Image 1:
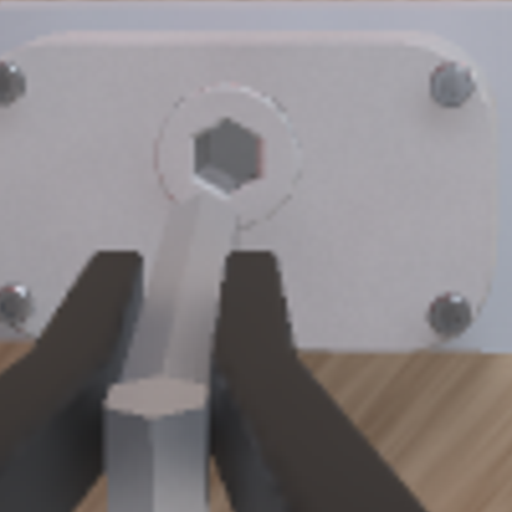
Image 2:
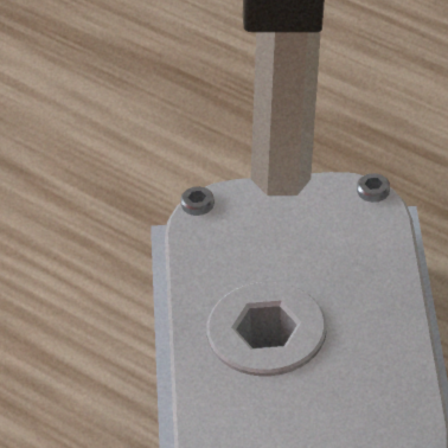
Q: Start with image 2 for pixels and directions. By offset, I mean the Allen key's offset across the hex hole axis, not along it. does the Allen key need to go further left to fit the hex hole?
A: yes

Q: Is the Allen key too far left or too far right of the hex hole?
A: right

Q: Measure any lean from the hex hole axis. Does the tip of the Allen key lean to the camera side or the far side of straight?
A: It leans to the camera side, by 7°.

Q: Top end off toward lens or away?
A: away

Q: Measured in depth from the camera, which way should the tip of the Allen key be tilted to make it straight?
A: Away from the camera

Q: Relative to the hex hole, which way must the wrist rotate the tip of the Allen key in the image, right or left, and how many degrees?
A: Right, 4 degrees

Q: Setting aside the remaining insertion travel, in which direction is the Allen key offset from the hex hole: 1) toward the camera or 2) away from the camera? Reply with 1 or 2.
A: 2

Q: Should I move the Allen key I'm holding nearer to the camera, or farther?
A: I should move it nearer.
